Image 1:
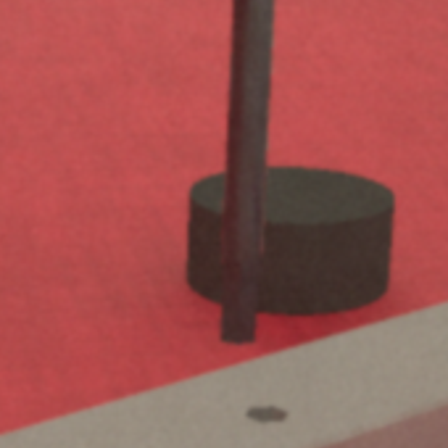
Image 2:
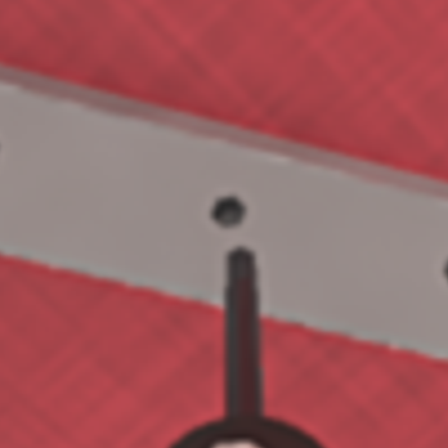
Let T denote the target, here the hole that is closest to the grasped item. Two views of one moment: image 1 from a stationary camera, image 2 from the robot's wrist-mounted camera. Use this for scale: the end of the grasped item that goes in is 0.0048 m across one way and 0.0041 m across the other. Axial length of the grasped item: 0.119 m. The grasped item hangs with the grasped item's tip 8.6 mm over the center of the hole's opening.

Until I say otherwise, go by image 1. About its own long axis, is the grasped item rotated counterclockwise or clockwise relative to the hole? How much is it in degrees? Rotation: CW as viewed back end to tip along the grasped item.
Can't tell exactly from this view: somewhere between 3.0 deg counterclockwise and 33.0 deg counterclockwise. A closer look or another angle would help.
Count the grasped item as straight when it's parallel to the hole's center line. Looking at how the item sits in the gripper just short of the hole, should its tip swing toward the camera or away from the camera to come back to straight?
Its tip should swing 6.5° away from the camera.
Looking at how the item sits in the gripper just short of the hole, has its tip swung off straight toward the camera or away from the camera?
Its tip has swung 6.5° toward the camera.
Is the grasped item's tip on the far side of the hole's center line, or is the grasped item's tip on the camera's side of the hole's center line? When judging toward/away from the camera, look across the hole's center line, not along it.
Far side
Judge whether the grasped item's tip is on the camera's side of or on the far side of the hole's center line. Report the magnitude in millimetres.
Far side, 1.2 mm
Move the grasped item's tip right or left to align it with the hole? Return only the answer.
Right
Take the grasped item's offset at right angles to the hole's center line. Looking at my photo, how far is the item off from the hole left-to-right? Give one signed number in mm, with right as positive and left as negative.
-3.8 mm
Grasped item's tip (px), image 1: [237, 340]
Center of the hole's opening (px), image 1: [266, 414]
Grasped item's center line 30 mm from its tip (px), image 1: [250, 80]
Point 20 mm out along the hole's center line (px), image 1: [275, 251]
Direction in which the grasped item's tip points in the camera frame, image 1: [-0.01, 0.95, 0.30]
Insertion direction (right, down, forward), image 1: [0.01, 0.91, 0.41]
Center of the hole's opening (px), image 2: [228, 212]
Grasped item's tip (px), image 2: [240, 260]
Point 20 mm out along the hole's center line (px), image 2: [244, 266]
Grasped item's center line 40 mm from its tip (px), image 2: [244, 413]
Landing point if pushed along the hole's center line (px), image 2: [234, 237]
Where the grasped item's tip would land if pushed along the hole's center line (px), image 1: [234, 409]
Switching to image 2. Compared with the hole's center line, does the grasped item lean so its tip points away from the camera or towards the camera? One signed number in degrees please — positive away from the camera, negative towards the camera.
-1.5
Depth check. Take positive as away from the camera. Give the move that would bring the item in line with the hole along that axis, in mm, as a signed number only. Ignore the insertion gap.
-4.0
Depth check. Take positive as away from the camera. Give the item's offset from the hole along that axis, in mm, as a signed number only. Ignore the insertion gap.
+4.0
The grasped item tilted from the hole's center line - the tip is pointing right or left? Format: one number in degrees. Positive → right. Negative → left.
6.4
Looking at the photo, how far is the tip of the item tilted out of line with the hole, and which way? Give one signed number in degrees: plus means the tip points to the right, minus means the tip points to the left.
6.4°
